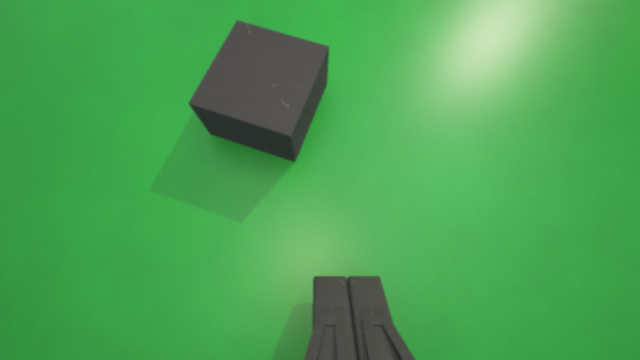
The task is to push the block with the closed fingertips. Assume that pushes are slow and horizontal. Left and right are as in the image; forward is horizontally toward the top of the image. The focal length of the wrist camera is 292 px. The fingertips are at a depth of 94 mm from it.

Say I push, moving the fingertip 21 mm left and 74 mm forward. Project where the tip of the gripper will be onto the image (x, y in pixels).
[289, 90]

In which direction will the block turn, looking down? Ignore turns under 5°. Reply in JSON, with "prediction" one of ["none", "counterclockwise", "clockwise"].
{"prediction": "counterclockwise"}
